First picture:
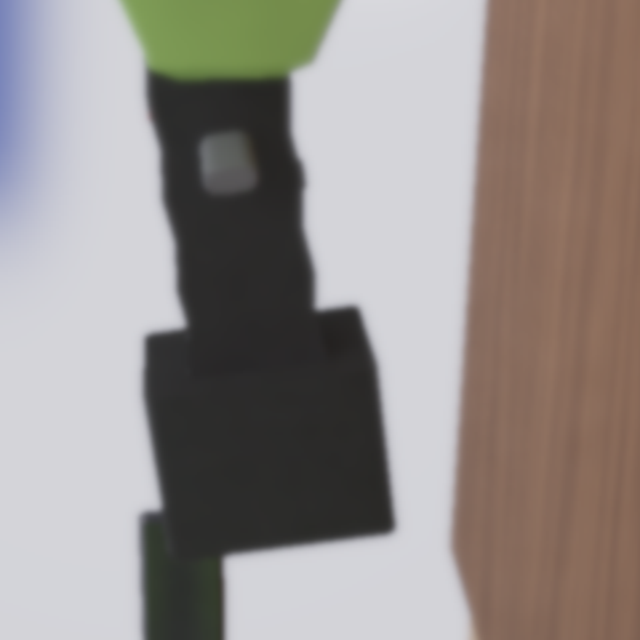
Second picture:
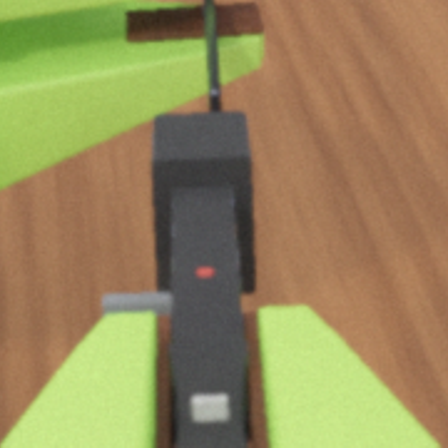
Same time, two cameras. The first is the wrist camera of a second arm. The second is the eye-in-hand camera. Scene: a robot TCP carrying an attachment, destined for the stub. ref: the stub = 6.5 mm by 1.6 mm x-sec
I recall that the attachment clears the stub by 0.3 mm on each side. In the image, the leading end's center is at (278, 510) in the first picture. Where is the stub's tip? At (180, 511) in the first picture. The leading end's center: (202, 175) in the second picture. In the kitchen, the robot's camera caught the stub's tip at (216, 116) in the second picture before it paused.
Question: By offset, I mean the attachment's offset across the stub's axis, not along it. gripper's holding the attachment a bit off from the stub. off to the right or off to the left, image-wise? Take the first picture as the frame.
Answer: to the right
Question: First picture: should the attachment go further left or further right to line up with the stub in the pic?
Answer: further left
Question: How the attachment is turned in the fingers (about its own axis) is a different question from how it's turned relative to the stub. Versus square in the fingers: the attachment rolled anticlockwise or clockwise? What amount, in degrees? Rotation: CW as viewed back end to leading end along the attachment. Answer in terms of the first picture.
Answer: 0°
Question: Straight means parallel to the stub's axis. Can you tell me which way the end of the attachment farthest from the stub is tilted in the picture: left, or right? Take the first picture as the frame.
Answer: Left
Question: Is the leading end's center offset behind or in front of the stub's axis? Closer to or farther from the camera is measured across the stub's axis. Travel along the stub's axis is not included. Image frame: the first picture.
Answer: in front
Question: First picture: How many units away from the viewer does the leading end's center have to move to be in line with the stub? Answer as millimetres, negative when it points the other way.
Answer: 2
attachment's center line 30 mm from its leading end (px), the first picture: (221, 114)
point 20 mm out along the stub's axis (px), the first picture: (175, 258)
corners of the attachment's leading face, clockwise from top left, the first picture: (168, 485), (377, 457), (399, 537), (169, 567)
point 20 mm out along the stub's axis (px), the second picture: (222, 216)
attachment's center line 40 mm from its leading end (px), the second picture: (209, 376)
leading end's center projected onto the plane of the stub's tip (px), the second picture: (202, 170)
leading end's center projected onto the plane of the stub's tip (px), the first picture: (278, 523)
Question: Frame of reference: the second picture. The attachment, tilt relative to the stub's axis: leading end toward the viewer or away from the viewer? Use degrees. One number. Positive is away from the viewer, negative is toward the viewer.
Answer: 7
